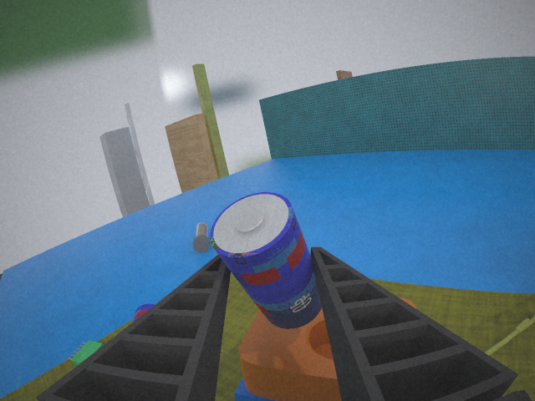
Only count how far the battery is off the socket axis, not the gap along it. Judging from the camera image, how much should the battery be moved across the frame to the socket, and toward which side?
25.9 mm toward the right
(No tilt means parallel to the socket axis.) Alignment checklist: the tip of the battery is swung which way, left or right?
right
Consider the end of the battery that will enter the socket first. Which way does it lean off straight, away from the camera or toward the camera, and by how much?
Away from the camera, 23°
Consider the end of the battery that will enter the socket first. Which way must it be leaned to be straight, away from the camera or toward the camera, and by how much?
Toward the camera, 23°
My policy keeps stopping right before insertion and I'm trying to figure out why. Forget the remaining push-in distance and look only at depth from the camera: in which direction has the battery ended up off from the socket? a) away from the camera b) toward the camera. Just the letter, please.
a
